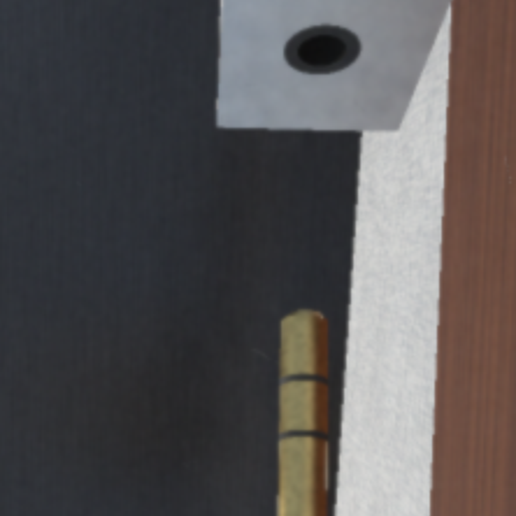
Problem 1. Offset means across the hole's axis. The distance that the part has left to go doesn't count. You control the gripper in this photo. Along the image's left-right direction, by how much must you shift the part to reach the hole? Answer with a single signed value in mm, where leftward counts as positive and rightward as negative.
-2 mm

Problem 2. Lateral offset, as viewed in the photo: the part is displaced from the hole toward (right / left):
Left

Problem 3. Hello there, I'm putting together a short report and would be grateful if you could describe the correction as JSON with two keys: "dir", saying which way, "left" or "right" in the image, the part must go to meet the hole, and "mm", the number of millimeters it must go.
{"dir": "right", "mm": 2}

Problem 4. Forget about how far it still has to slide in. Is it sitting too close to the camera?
No

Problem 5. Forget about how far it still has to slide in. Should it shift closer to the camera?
Yes
